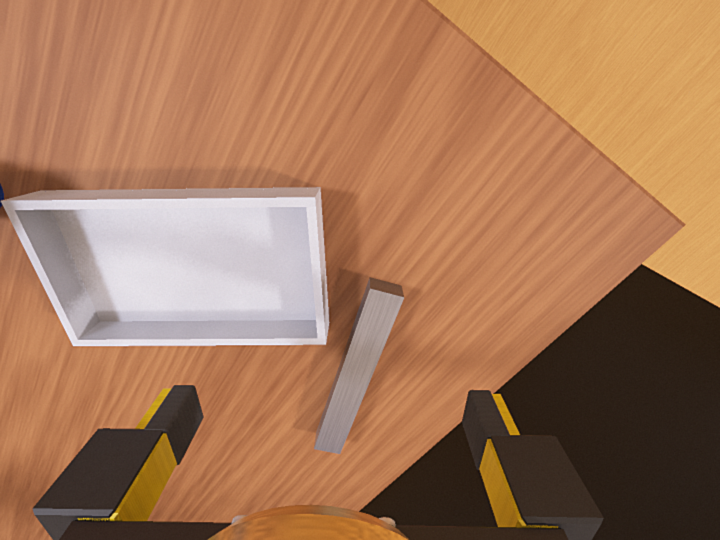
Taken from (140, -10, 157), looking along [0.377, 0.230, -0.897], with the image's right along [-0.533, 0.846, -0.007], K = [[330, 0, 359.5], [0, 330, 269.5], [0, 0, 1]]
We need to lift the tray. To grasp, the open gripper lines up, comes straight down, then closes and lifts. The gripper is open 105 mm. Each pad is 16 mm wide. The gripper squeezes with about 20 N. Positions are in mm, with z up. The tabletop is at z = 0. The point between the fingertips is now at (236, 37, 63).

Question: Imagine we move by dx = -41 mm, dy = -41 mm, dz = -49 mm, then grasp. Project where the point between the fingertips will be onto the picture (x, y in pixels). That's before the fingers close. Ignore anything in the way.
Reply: (308, 228)

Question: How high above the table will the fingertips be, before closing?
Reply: 14 mm

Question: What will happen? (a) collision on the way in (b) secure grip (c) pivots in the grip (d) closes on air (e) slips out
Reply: b

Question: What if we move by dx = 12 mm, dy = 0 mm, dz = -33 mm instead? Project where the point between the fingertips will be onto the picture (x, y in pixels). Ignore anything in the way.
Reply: (326, 365)

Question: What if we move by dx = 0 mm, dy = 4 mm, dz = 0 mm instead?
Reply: (341, 407)

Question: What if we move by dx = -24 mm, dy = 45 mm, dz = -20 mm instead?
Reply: (447, 374)

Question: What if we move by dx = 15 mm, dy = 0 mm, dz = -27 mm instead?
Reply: (321, 377)
